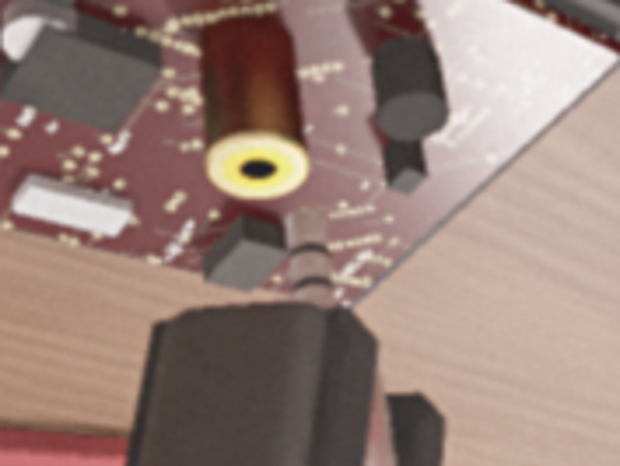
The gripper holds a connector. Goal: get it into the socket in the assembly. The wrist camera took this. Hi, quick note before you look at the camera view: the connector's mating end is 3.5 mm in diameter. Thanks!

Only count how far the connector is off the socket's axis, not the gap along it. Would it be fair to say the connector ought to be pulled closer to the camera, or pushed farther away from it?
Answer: pushed
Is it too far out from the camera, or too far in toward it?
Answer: Too far in toward the camera, 1.4 mm.
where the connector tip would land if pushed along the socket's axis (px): [299, 157]
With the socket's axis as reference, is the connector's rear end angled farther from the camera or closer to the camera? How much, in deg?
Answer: 0°
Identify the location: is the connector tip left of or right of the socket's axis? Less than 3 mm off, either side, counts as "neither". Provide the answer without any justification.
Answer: right
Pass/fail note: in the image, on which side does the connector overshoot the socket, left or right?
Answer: Right
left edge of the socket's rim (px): [235, 170]
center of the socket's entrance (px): [258, 168]
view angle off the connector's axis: 54°
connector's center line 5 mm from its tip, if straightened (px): [310, 261]
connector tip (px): [305, 214]
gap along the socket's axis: 6.5 mm
